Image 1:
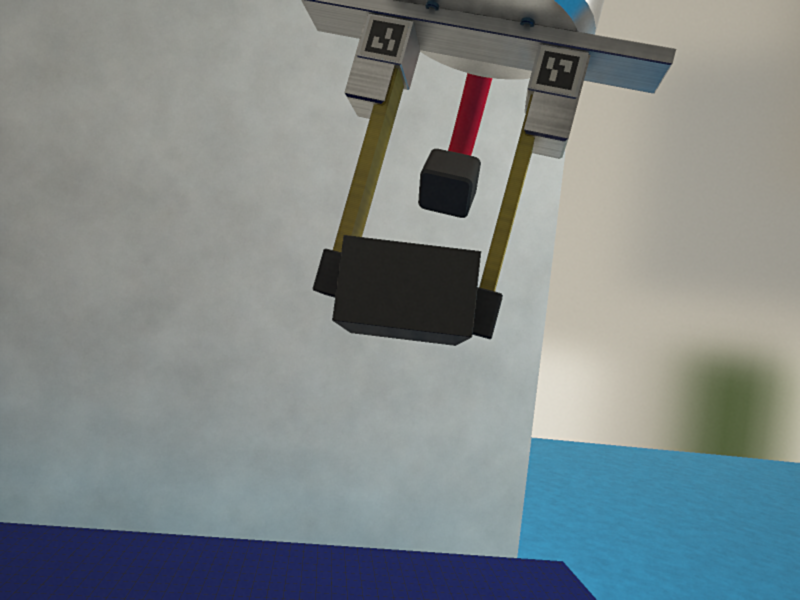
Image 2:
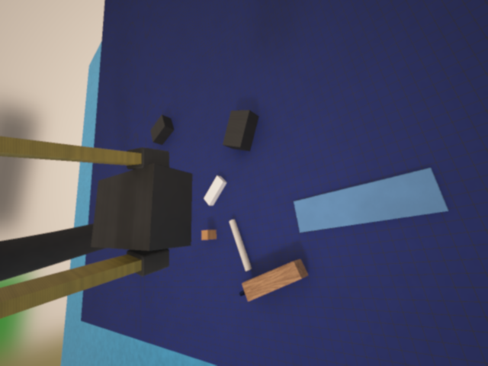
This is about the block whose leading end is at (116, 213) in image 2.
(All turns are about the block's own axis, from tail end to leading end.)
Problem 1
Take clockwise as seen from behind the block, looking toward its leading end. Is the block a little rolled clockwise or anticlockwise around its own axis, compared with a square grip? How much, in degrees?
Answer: 9° clockwise
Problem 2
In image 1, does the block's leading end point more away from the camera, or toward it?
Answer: toward
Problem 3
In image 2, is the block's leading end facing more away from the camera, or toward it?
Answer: away
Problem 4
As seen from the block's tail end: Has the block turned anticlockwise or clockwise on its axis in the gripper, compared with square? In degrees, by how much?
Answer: 9° clockwise
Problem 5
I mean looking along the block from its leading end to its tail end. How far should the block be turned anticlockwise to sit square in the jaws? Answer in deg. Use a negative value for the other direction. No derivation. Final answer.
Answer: -9
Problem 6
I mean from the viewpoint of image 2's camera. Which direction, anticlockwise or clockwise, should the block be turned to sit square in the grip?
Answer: anticlockwise
